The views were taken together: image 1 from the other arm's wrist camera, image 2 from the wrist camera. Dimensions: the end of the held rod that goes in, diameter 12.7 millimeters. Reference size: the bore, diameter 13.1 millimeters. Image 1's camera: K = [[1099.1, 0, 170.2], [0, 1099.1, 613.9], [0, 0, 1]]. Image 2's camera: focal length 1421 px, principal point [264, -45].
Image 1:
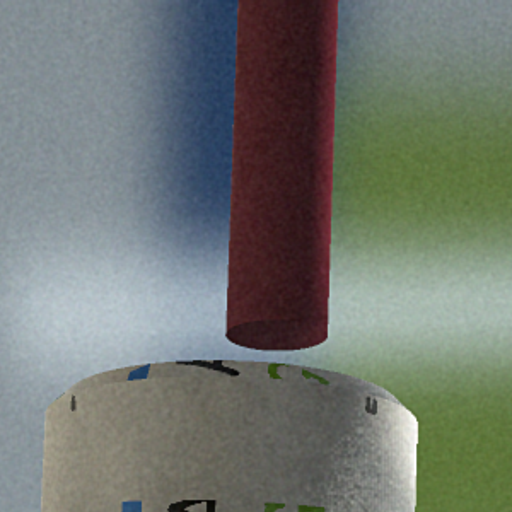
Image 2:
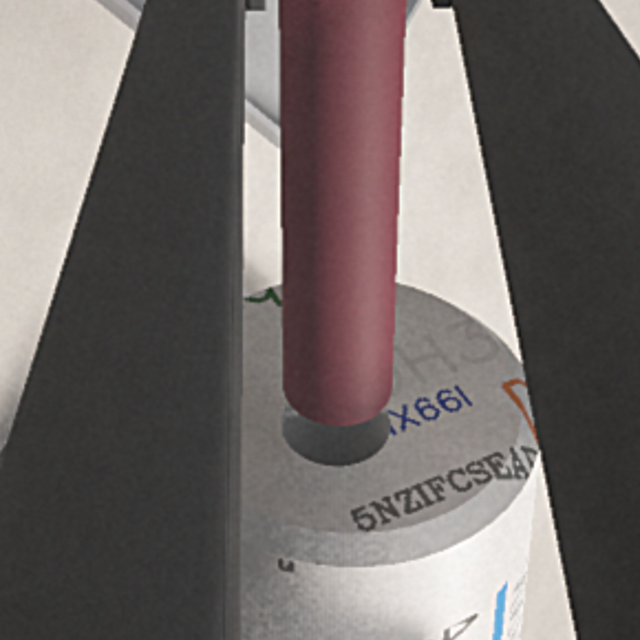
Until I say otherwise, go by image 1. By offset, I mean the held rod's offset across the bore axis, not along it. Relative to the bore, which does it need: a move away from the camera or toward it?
away
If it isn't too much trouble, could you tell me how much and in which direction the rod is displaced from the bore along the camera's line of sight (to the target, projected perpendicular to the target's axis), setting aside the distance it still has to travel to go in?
1 mm toward the camera
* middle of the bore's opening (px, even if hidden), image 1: [261, 400]
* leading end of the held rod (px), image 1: [276, 336]
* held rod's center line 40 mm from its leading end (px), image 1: [287, 24]
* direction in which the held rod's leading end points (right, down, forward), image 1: [-0.04, 1.00, -0.05]
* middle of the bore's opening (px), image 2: [335, 423]
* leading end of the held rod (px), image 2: [337, 384]
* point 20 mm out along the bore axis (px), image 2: [337, 292]
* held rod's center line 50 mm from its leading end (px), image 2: [342, 7]
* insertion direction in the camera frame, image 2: [0.01, 0.89, 0.46]
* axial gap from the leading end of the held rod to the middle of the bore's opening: 8 mm
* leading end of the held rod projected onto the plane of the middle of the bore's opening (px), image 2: [336, 434]
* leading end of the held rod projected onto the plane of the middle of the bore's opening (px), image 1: [274, 399]
